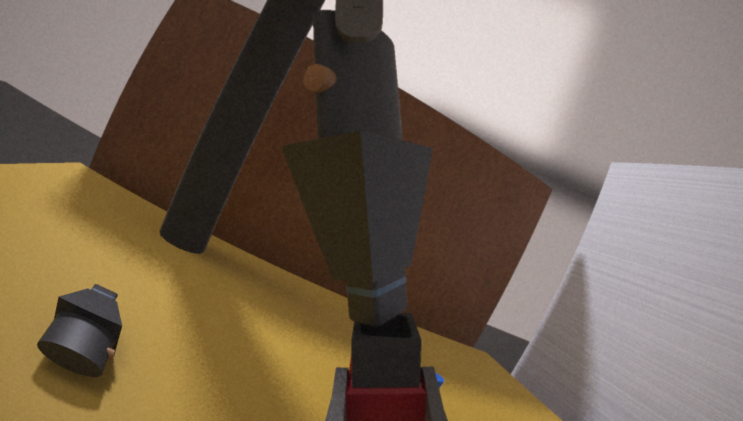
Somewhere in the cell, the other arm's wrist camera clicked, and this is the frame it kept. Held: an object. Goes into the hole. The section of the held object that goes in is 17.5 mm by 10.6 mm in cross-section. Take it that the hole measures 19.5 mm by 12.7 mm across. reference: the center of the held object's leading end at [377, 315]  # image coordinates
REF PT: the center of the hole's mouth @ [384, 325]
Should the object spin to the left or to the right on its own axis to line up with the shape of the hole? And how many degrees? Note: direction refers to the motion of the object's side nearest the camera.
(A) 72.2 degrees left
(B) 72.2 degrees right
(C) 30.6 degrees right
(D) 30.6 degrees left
C

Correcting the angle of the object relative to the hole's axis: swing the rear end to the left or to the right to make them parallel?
Right

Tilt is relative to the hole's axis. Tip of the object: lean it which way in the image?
Left

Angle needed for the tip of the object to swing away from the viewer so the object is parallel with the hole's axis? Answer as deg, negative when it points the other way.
-1.0

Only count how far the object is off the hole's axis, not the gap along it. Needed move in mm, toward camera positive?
2 mm

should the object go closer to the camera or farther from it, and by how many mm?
closer to the camera, 2 mm
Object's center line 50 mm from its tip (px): [364, 125]
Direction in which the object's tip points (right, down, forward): [0.07, 1.00, 0.02]
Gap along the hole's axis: 2 mm
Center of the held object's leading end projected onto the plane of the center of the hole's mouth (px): [377, 323]
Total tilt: 4.0 degrees
